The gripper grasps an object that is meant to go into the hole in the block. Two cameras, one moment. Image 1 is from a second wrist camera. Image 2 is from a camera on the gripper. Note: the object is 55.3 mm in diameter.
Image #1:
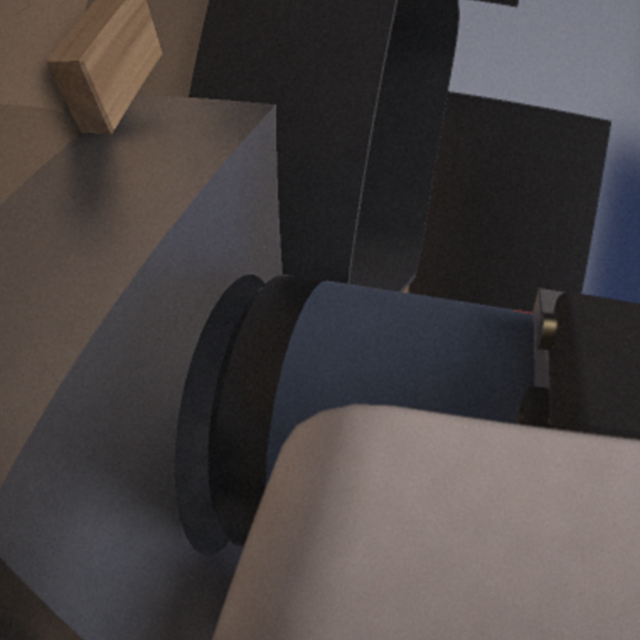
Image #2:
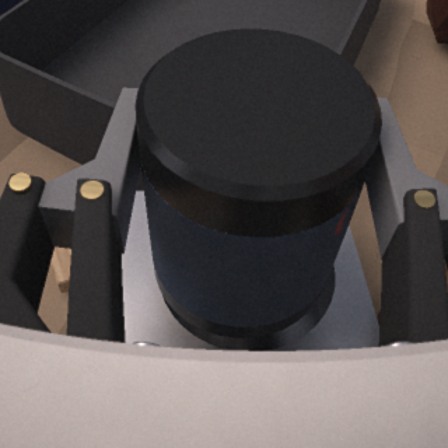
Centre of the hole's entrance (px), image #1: (234, 416)
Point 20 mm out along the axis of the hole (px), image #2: (253, 239)
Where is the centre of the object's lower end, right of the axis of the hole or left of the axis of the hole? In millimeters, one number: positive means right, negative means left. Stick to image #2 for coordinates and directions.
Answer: -2.7
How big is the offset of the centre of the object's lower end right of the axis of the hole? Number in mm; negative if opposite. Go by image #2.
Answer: -2.7
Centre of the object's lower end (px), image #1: (256, 410)
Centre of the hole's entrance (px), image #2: (248, 271)
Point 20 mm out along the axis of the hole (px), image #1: (327, 433)
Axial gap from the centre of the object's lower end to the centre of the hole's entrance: 5.1 mm
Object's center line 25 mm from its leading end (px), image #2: (246, 219)
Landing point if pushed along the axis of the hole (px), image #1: (233, 405)
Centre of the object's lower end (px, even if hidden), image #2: (240, 262)
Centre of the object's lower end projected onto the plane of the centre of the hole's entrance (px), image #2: (239, 270)
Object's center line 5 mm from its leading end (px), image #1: (280, 414)
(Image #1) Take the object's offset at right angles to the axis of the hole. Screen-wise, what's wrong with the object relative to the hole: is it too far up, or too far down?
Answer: It's too far up on the screen.
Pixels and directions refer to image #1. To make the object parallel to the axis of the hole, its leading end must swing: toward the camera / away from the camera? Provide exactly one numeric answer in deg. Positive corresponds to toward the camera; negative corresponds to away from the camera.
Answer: 0
